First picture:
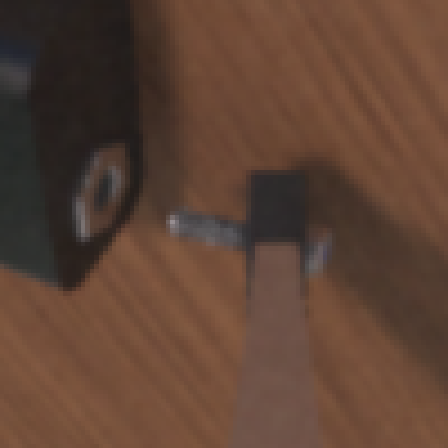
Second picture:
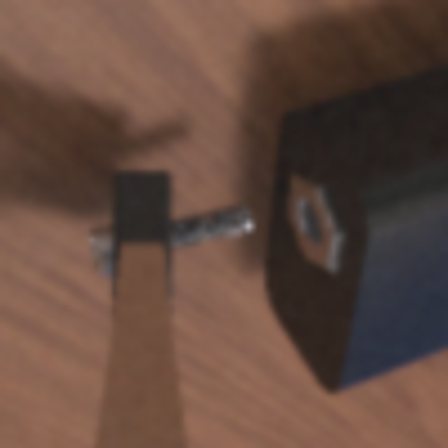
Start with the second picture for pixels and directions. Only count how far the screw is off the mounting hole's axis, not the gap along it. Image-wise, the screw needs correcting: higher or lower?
Lower

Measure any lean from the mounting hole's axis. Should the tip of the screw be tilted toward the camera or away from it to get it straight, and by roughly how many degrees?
Away from the camera, 6°

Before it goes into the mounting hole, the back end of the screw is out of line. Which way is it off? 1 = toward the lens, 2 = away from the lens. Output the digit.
2

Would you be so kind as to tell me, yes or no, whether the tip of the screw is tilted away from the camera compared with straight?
No

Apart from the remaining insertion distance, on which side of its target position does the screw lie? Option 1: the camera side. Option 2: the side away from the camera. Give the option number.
1

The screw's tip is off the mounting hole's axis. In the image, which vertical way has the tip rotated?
Down

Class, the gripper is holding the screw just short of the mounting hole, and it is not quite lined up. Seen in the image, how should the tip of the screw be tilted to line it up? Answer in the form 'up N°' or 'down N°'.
up 4°
